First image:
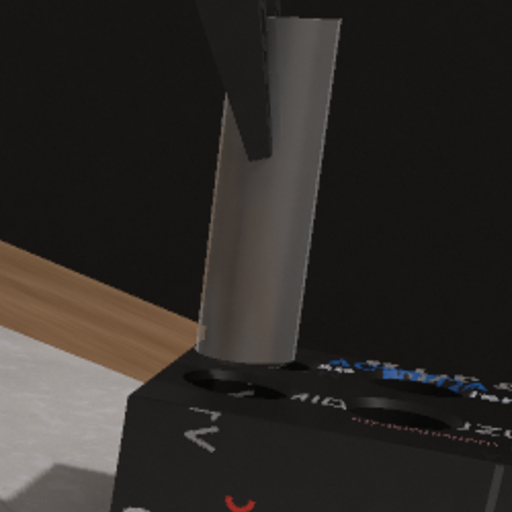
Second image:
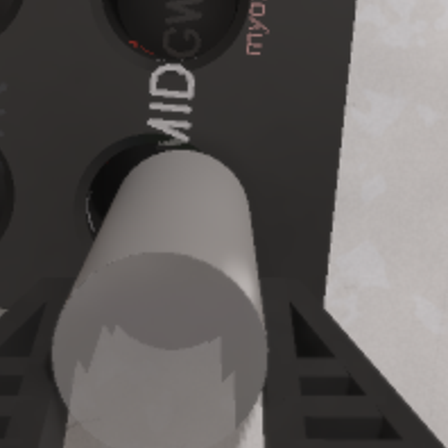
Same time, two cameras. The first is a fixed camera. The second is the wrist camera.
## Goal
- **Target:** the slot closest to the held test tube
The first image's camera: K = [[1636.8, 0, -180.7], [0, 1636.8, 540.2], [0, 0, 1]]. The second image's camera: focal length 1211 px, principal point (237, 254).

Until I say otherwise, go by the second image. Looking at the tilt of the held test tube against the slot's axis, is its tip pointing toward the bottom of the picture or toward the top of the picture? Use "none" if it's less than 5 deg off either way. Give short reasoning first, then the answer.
Tip at (181, 216)
50 mm back along its center line: (167, 308)
If it were straight, that would be at (167, 285)
The difference has a component of 22.9 px toward the bottom of the picture
At about 9.29 px/mm, that's 22.9 / 9.29 = 2.5 mm
Its rear end leans asin(2.5 / 50) = 3° that way, so its tip points toward the top of the picture
Final answer: none
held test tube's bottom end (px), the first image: (244, 358)
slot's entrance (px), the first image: (239, 383)
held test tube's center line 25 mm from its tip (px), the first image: (259, 236)
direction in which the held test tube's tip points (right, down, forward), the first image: [-0.04, 0.95, 0.32]
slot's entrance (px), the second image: (152, 212)
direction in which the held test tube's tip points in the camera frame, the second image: [-0.02, -0.22, 0.97]
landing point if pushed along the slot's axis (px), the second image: (182, 210)
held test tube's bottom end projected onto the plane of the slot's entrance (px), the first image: (238, 388)
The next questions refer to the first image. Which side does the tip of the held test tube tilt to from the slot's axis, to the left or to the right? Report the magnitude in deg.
3 deg right
